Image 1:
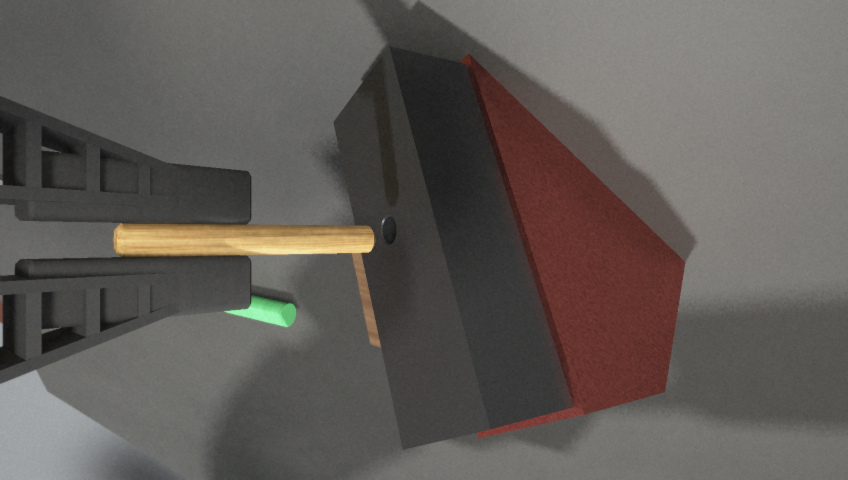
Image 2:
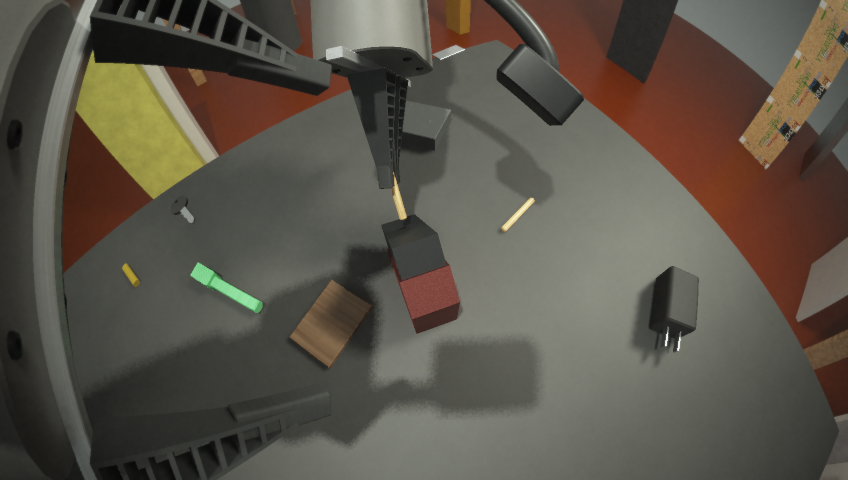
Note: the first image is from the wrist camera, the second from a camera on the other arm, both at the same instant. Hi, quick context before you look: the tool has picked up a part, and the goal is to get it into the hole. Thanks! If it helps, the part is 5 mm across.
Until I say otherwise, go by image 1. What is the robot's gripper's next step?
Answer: Move the part 2 mm up in the image and 3 mm away from the camera. Then slide it straight in.
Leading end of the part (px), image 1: x=370, y=239
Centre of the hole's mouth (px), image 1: x=388, y=229
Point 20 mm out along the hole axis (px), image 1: x=292, y=229
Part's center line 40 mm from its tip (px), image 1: x=132, y=240
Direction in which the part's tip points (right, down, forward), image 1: [0.81, 0.00, 0.58]
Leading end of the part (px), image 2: x=403, y=219
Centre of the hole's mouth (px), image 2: x=402, y=228
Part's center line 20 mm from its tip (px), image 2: x=395, y=190
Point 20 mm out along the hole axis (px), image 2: x=393, y=199
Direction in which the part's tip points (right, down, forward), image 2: [0.27, 0.92, 0.27]
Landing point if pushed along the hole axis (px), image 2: x=406, y=227
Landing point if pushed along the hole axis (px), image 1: x=397, y=239
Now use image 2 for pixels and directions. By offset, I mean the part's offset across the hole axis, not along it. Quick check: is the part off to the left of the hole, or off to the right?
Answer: It's off to the right.
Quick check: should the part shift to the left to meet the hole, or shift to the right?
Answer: It should shift to the left.
